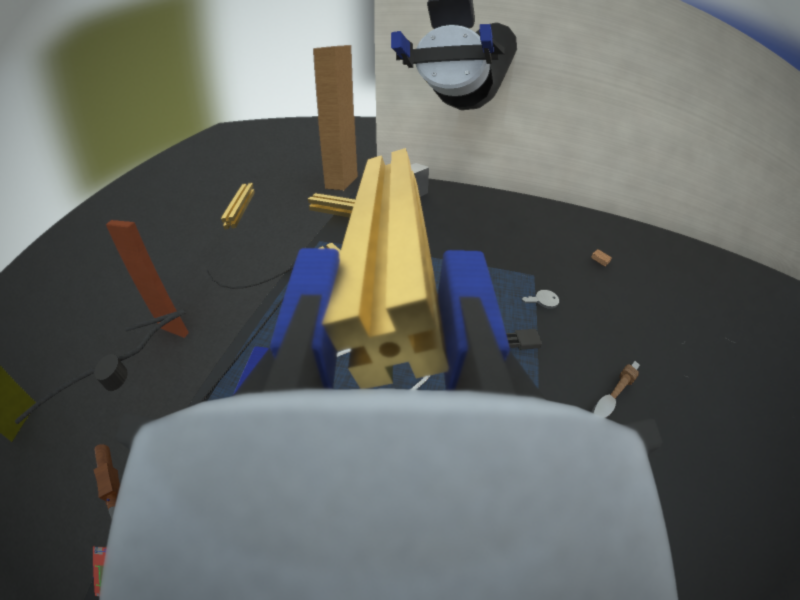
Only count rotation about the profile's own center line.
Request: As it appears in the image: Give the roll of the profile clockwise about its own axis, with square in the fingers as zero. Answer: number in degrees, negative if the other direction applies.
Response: -19
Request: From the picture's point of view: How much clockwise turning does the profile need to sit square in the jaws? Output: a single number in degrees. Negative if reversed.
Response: 19
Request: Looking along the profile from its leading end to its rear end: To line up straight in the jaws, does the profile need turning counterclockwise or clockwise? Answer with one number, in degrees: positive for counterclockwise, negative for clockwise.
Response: 19
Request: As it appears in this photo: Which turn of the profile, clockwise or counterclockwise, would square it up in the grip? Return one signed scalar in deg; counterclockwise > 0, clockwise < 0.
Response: -19
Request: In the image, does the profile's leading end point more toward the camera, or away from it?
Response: away
